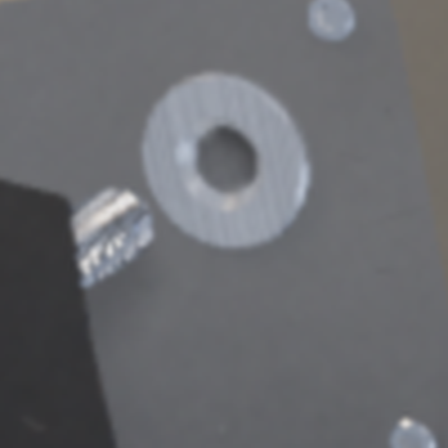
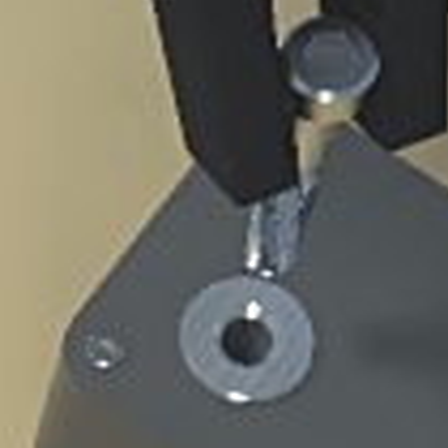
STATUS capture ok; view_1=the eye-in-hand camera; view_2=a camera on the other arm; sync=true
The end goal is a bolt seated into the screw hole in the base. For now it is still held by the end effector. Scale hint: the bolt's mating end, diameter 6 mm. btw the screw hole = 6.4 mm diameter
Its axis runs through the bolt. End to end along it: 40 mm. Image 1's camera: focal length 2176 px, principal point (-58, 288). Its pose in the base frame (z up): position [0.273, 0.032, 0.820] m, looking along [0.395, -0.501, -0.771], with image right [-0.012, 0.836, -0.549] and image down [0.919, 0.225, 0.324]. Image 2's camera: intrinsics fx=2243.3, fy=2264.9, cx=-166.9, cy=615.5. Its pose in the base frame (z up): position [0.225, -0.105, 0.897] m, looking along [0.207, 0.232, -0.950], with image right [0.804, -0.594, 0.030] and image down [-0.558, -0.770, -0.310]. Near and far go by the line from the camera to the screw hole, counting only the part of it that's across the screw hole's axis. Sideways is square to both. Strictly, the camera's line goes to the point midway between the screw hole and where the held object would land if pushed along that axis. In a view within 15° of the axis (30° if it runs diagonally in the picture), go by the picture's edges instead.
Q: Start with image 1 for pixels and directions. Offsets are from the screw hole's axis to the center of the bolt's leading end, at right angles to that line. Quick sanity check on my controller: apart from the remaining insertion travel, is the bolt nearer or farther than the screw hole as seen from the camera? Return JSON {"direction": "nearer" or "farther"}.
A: {"direction": "nearer"}

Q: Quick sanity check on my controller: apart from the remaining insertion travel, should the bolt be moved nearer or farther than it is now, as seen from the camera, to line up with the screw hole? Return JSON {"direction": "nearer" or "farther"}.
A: {"direction": "farther"}

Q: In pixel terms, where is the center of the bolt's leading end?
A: (122, 222)

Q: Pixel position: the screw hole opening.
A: (220, 163)

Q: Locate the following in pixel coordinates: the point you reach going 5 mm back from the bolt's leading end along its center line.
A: (94, 238)

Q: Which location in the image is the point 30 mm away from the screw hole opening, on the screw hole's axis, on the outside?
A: (48, 270)

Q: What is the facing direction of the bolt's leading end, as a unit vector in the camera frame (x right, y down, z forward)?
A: [0.51, -0.28, 0.81]

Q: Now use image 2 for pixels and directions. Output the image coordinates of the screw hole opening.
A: (248, 336)

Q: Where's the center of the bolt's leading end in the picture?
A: (268, 252)

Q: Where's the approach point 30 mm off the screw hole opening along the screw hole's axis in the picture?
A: (306, 216)

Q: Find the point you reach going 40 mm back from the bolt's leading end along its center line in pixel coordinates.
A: (330, 55)

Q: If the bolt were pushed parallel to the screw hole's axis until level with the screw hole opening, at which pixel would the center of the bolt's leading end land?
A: (231, 333)

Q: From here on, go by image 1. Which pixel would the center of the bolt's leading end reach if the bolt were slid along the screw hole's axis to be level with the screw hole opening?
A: (236, 152)

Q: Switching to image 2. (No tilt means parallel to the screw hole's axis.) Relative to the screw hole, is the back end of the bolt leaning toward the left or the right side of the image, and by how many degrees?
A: Toward the left side, 4 degrees
